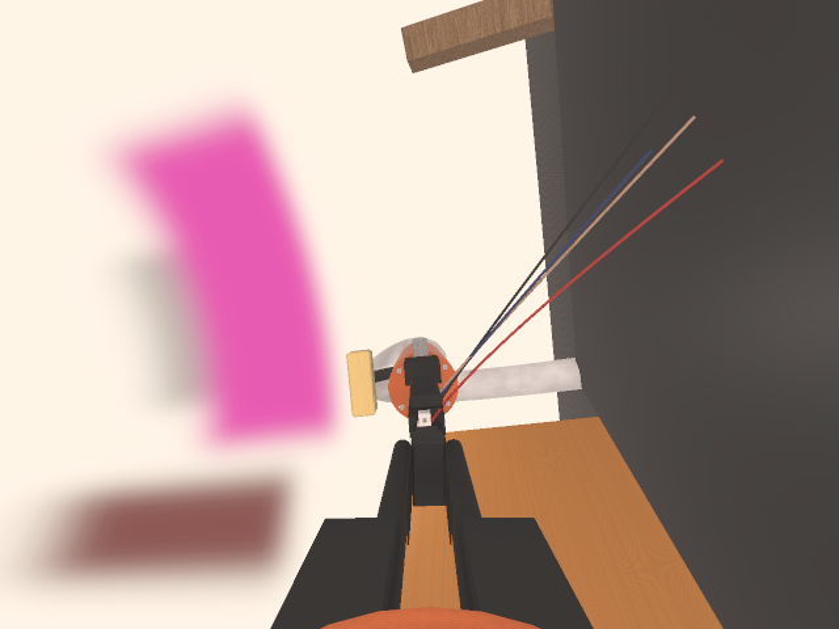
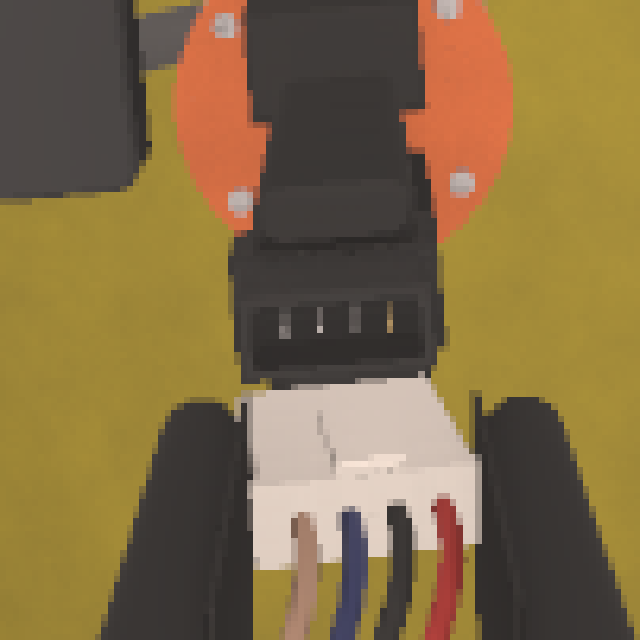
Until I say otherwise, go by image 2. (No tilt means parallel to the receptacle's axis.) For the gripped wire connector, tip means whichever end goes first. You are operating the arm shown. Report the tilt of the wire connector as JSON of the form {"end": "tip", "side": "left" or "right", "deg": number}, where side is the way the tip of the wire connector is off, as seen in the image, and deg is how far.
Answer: {"end": "tip", "side": "left", "deg": 9.2}
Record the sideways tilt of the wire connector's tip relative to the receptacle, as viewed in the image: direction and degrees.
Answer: Left, 9.2°
